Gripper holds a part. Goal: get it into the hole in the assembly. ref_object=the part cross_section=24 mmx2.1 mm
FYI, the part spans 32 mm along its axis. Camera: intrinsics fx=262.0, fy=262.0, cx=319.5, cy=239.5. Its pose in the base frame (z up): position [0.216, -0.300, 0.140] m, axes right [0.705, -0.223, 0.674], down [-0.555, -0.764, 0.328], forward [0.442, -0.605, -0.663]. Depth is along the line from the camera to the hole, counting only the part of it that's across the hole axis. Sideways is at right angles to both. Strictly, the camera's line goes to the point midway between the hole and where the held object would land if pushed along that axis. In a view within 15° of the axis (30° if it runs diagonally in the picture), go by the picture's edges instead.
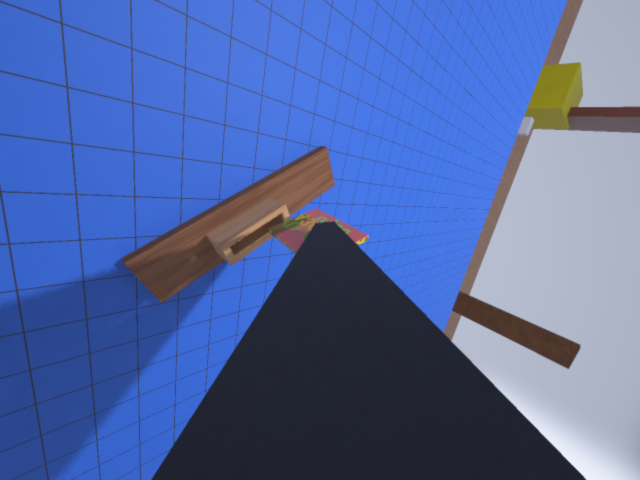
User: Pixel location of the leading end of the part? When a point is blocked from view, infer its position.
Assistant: x=293, y=220
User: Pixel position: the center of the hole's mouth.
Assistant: x=259, y=233
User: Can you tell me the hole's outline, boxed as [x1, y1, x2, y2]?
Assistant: [230, 213, 285, 256]
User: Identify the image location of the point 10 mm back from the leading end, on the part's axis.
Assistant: x=307, y=228
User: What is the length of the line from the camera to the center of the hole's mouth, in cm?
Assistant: 11.1 cm
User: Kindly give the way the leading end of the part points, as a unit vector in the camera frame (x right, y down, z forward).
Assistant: [-0.60, -0.39, 0.70]
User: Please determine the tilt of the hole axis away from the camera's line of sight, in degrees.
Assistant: 36 degrees
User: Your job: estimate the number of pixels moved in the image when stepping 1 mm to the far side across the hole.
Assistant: 2.0
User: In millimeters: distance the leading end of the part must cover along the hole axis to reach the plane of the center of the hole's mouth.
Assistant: 5.6 mm
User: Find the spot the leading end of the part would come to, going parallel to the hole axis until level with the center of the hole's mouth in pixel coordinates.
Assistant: x=285, y=216
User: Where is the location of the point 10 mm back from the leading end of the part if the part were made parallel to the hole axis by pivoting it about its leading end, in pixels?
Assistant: x=308, y=226
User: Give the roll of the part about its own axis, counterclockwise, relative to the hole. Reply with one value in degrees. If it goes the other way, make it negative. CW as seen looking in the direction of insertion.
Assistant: -9
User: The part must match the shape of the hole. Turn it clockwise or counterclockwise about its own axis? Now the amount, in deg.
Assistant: Counterclockwise, 9 degrees
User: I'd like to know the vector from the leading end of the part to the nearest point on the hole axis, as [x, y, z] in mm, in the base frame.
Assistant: [-14.2, 0.2, 0.0]
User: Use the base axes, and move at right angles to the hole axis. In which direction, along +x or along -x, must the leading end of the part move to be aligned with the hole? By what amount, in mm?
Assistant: -x, 14.2 mm
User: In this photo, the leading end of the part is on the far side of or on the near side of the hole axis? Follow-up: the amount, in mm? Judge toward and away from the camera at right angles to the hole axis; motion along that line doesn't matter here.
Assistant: Far side, 8.0 mm
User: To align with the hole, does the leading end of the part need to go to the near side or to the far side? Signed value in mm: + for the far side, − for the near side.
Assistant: -8.0
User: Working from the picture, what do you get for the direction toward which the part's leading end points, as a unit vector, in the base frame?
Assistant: [0.10, 0.01, -1.00]
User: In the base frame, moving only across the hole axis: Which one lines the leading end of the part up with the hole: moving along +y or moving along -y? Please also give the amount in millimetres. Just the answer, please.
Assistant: +y, 0.2 mm
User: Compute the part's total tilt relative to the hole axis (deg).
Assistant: 6 degrees
